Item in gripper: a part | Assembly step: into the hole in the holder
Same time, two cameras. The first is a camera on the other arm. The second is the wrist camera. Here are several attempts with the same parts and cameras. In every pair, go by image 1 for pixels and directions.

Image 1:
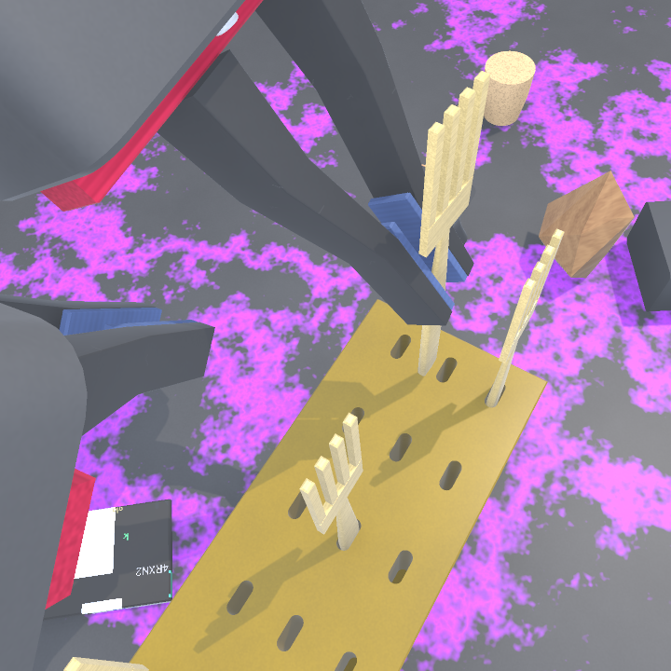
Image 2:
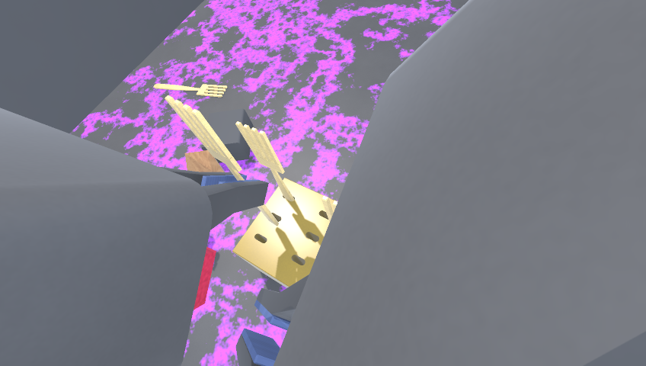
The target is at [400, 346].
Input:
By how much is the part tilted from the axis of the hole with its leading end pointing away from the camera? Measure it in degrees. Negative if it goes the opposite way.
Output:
0

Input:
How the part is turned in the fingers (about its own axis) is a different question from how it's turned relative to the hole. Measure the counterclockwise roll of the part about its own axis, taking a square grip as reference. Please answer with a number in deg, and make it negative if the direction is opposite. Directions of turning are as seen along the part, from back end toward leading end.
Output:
-11

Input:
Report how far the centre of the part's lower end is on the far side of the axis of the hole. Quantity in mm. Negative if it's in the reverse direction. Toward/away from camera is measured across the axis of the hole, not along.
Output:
-10.5

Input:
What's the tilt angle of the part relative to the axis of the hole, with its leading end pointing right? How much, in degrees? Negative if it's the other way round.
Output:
0

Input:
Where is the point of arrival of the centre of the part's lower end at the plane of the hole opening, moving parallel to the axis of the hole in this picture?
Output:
[425, 375]

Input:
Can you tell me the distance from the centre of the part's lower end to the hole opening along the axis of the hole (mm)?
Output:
5.0

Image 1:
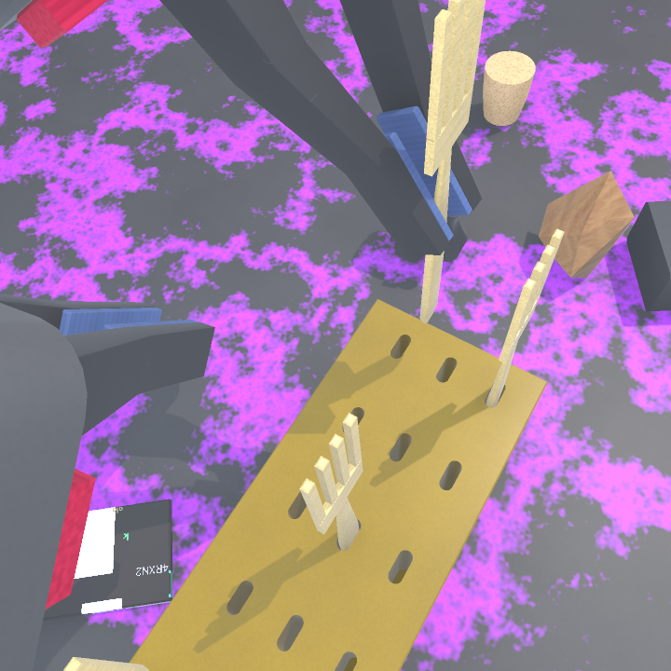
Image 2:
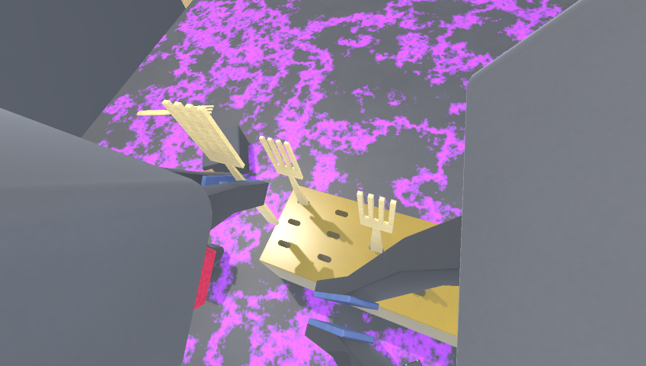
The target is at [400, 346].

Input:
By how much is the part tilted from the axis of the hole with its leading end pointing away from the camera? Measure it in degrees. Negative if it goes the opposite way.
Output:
0

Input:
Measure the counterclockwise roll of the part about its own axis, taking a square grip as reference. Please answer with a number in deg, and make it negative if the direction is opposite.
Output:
4

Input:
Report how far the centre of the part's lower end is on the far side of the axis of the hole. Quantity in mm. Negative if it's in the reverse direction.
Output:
1.4

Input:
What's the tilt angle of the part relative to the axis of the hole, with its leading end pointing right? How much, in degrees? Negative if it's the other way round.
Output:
0

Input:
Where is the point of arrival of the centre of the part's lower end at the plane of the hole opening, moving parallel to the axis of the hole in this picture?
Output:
[424, 344]

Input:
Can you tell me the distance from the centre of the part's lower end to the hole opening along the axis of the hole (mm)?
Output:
19.6

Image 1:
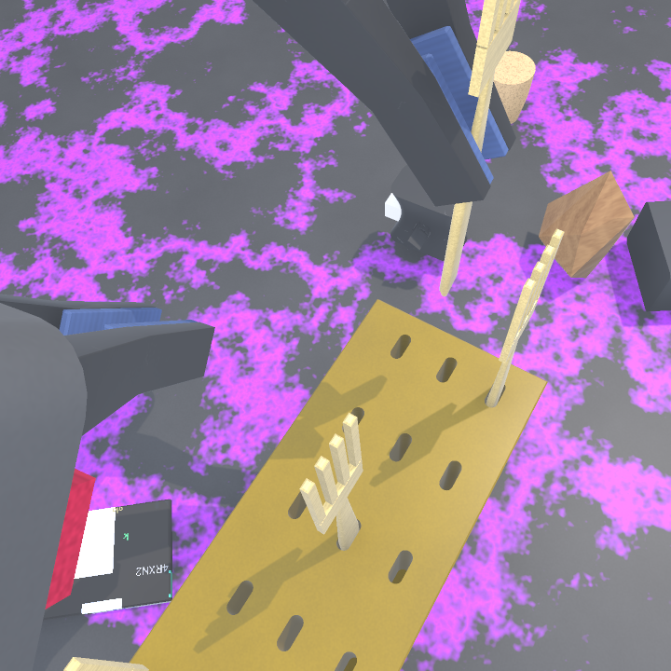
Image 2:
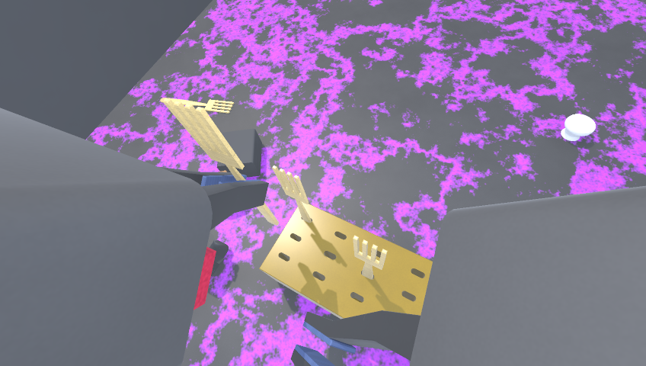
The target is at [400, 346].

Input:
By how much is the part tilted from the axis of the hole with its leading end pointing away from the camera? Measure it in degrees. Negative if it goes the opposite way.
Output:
-2

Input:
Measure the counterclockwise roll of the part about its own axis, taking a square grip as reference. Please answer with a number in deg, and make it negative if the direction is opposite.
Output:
0

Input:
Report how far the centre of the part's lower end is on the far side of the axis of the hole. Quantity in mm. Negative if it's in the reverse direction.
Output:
-1.4

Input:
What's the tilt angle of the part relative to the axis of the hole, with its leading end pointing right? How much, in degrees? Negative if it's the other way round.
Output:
-2

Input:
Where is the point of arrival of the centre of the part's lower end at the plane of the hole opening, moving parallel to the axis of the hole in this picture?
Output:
[437, 353]

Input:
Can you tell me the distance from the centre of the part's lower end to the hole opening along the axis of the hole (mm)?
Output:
41.3
